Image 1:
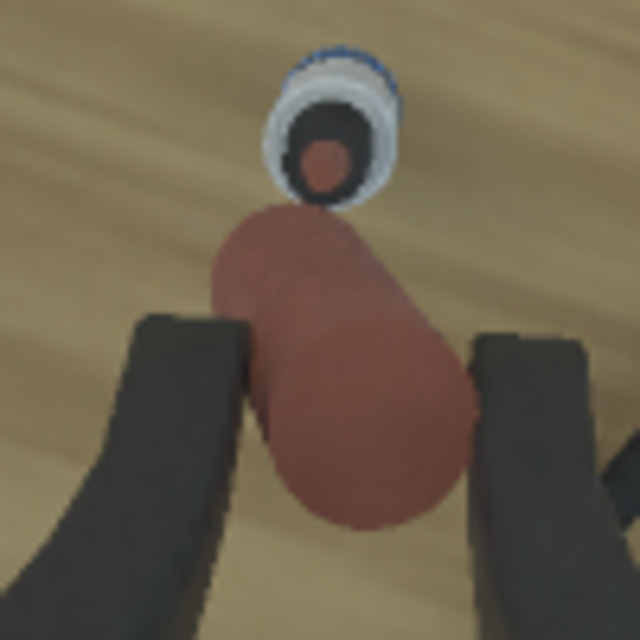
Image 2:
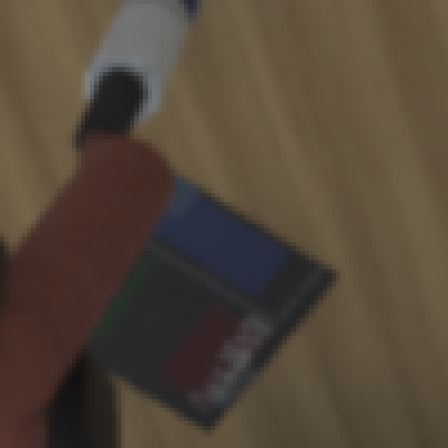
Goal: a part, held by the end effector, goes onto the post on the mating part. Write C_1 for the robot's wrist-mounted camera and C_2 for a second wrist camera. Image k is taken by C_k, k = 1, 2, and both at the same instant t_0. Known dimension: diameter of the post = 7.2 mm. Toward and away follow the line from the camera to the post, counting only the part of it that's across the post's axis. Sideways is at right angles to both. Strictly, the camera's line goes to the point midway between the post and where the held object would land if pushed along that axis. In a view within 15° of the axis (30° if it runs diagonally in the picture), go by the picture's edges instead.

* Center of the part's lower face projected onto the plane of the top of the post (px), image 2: (133, 165)
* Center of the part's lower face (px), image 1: (291, 283)
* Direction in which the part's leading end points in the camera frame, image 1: [-0.23, 0.03, 0.97]
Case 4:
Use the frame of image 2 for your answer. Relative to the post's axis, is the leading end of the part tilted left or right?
Right
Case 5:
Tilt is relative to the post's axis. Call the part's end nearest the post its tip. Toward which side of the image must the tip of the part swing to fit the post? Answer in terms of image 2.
Left
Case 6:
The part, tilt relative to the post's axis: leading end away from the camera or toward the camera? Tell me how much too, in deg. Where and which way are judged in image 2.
Away, 5°
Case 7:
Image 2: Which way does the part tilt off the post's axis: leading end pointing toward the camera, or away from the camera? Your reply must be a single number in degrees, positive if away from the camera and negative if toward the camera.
5
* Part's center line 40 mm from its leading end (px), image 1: (355, 391)
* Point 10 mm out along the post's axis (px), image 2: (63, 220)
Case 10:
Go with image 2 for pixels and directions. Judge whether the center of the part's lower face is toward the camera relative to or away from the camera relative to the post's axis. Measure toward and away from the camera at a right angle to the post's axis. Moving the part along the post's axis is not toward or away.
Toward
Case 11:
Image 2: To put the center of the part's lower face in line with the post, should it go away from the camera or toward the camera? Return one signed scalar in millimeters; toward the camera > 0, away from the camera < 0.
-5
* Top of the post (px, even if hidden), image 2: (81, 181)
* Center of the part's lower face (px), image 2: (128, 179)
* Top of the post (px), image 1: (322, 178)
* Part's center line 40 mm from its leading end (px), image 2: (29, 324)
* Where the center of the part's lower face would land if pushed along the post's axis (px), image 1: (293, 276)
